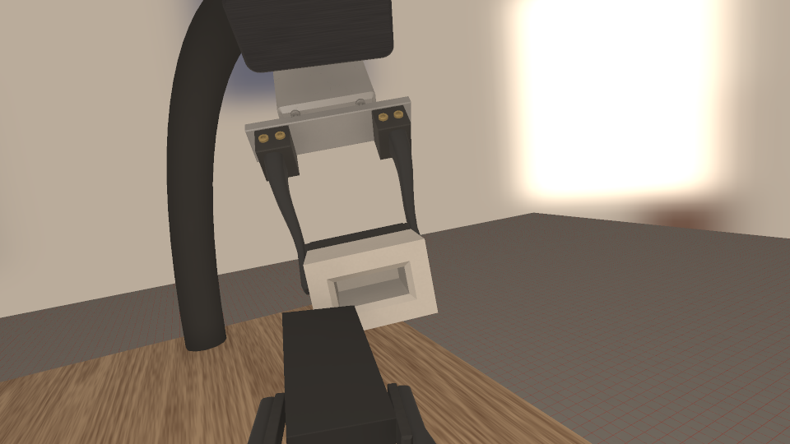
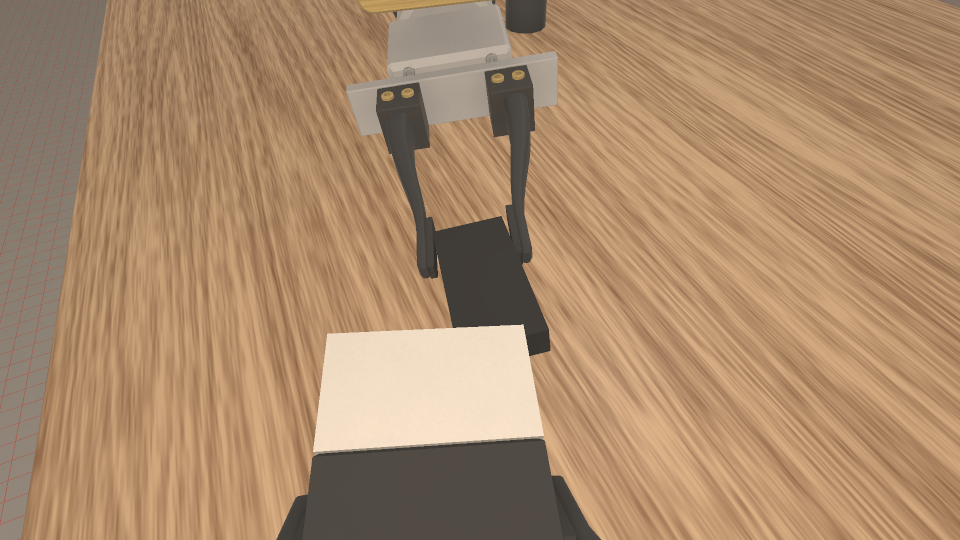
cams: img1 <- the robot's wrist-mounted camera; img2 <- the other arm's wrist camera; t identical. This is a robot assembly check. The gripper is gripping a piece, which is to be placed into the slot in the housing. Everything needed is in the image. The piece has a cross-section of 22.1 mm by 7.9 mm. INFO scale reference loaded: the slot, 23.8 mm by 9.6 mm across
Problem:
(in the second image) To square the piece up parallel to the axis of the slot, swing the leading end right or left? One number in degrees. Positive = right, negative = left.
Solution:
-6

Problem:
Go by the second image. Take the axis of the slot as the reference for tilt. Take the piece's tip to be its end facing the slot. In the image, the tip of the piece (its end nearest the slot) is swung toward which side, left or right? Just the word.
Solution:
right

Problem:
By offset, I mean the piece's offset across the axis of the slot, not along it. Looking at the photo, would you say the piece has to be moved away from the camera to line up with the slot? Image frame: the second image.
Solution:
No

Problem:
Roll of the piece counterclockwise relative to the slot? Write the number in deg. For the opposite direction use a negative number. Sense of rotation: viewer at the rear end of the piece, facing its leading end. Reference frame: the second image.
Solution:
-10

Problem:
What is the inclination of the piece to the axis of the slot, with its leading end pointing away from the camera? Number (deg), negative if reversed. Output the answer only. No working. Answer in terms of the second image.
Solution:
-10

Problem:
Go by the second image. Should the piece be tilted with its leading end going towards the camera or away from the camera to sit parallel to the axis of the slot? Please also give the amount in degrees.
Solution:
Away, 10°

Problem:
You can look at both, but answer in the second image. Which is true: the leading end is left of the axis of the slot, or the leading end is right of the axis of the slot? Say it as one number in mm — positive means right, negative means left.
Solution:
18
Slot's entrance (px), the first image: (372, 289)
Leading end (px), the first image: (319, 320)
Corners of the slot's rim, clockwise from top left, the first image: (333, 283), (405, 267), (410, 295), (339, 311)
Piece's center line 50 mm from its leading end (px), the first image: (343, 439)
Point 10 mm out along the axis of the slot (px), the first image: (375, 298)
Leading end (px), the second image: (505, 351)
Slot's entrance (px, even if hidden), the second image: (428, 362)
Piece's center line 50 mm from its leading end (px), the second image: (469, 235)
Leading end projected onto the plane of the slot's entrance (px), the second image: (508, 368)
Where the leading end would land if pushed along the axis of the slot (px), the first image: (319, 315)
